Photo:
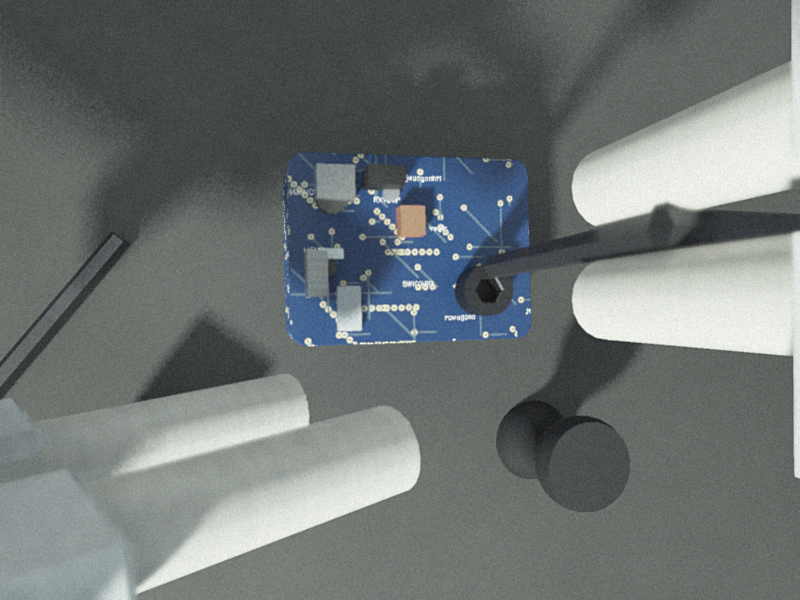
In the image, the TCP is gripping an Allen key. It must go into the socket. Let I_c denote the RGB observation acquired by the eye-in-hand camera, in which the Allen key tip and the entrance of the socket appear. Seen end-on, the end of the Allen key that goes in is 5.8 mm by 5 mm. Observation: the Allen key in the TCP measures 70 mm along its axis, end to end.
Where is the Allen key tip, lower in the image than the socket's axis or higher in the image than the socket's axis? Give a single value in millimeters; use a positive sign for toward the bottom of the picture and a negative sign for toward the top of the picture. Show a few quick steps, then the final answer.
Tip at (494, 266), socket at (489, 290)
Gap along the axis ≈ 0.2 mm
Pushed straight in, it lands at (493, 266)
Its miss has a component of 22.6 px toward the top of the picture
Scale that way ≈ 4.1 px/mm
Offset = 22.6 / 4.1 = 5.5 mm
Answer: -5.5

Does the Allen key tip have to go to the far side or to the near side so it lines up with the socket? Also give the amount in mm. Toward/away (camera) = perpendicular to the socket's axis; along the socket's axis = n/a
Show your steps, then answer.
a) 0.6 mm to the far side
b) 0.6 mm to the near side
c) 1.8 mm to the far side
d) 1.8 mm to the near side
Tip at (494, 266), socket at (489, 290)
Gap along the axis ≈ 0.2 mm
Pushed straight in, it lands at (493, 266)
Its miss has a component of 7.0 px to the far side
Scale that way ≈ 3.85 px/mm
Offset = 7.0 / 3.85 = 1.8 mm
Answer: d

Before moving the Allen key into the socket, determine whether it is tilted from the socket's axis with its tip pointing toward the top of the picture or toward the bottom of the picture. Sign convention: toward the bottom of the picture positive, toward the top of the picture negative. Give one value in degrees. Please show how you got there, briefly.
Tip at (494, 266)
50 mm back along its center line: (608, 242)
If it were straight, that would be at (608, 246)
The difference has a component of 4.0 px toward the top of the picture
At about 6.07 px/mm, that's 4.0 / 6.07 = 0.7 mm
Its back end leans asin(0.7 / 50) = 1° that way, so its tip points toward the bottom of the picture
Answer: 1
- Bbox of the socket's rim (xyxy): [477, 278, 501, 301]
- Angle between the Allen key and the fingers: 1°
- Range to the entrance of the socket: 15.2 cm
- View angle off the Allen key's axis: 22°
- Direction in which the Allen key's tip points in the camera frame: [-0.23, 0.03, 0.97]
